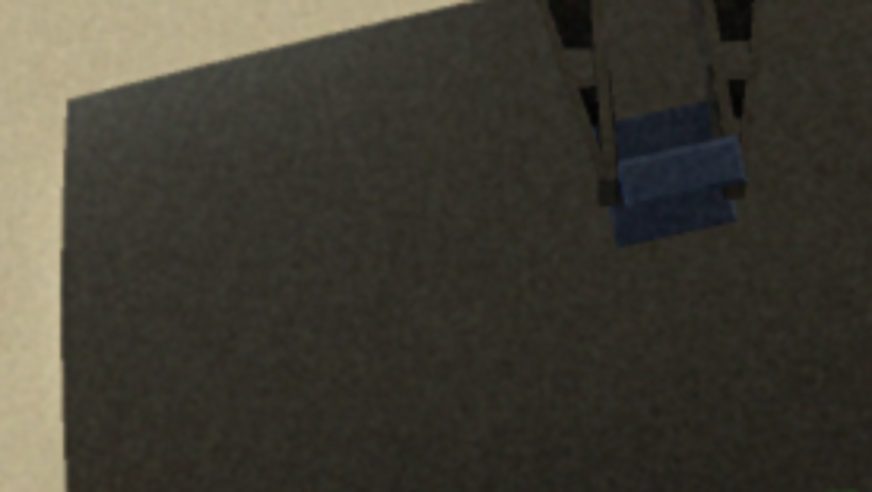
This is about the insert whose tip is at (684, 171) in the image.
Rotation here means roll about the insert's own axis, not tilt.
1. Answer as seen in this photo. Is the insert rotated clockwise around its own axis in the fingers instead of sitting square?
No
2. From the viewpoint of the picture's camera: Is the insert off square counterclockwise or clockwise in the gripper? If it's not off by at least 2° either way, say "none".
Counterclockwise
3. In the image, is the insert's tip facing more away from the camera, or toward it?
Toward
